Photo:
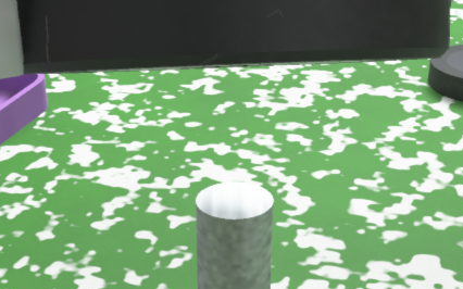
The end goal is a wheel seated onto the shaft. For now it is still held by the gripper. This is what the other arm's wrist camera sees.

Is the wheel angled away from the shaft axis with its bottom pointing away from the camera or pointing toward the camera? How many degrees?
21.2° toward
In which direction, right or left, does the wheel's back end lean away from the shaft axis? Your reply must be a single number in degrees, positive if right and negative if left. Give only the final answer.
-1.6
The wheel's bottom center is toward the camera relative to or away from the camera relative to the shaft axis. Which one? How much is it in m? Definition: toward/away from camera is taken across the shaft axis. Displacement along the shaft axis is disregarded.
0.0053 m toward
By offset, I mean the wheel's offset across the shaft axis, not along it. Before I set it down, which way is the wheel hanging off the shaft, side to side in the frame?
Left
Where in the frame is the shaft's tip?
(234, 200)
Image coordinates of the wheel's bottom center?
(229, 66)
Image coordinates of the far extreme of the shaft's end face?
(234, 182)
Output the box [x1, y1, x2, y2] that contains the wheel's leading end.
[15, 57, 448, 74]
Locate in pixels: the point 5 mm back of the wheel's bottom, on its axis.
(227, 12)
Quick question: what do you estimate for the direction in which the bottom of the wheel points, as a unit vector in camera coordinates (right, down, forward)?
[0.04, 0.97, 0.25]
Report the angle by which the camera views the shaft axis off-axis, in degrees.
61.8
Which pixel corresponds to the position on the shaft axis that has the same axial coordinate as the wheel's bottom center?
(235, 47)
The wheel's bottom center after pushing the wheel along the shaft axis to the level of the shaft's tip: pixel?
(228, 223)
